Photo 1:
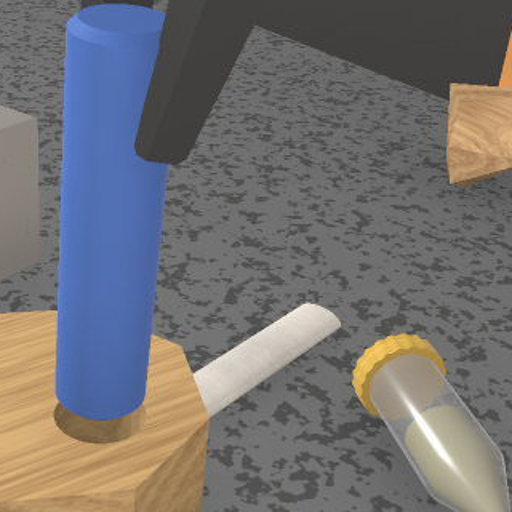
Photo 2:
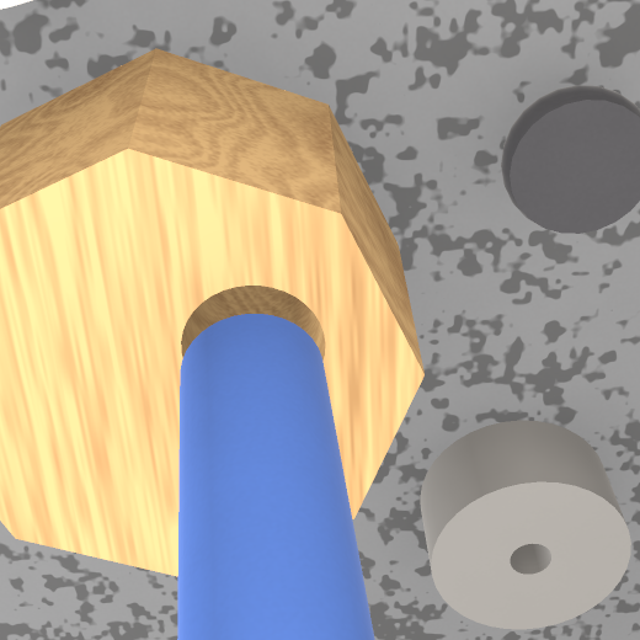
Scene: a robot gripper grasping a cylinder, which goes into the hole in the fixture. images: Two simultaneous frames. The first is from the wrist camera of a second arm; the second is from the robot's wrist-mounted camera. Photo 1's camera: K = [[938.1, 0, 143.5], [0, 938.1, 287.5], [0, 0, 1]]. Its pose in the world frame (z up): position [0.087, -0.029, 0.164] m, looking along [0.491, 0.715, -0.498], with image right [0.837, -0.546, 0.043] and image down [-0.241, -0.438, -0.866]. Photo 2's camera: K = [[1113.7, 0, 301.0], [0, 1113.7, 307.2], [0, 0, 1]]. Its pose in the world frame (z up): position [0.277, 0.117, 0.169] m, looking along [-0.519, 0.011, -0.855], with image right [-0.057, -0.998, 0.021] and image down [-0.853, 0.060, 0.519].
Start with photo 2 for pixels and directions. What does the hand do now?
Tilt the cylinder's rear end 4° to the left, pivoting on its tip. Then slide it straight in.
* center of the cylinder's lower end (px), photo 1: (100, 396)
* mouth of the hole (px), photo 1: (100, 414)
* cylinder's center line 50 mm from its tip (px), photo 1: (111, 213)
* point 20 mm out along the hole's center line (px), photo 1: (101, 345)
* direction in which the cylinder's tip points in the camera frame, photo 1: [-0.08, 0.83, 0.55]
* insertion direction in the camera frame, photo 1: [-0.04, 0.87, 0.50]
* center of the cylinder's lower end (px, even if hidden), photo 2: (251, 367)
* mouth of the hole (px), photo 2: (253, 347)
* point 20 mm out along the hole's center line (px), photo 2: (251, 425)
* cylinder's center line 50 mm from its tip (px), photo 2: (273, 614)
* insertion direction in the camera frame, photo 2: [-0.02, -0.52, 0.85]
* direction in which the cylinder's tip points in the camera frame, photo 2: [-0.09, -0.52, 0.85]
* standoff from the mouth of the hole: 5 mm
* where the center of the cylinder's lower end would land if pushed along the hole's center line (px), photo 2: (252, 348)
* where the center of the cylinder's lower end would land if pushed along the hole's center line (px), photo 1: (99, 413)
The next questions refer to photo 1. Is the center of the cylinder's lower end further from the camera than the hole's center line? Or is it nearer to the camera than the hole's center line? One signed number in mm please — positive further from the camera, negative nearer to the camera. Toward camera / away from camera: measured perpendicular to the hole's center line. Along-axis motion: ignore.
0
